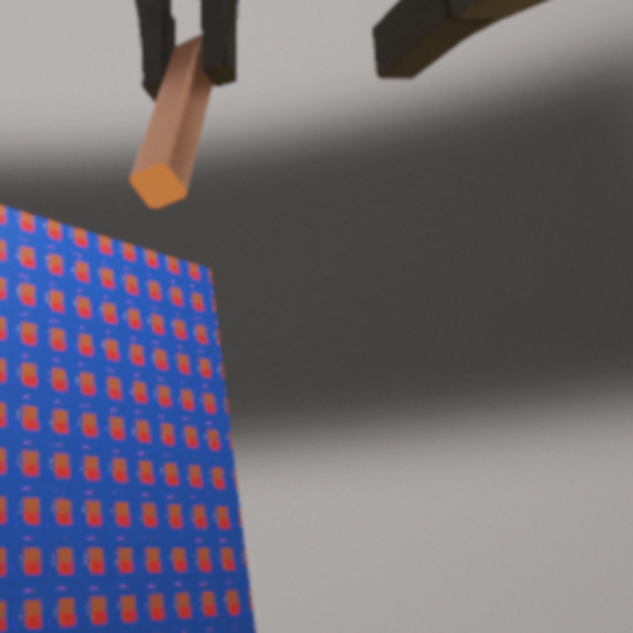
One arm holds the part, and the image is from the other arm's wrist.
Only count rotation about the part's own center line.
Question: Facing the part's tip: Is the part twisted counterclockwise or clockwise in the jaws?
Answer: Counterclockwise

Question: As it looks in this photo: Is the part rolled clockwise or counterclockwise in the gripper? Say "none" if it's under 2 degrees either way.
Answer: Counterclockwise

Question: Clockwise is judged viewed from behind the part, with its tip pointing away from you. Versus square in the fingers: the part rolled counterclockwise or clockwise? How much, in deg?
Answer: Clockwise, 9 degrees

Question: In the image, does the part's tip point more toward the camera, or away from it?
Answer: Toward

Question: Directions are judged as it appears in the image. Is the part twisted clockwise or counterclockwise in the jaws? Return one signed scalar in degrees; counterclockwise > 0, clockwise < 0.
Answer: +9
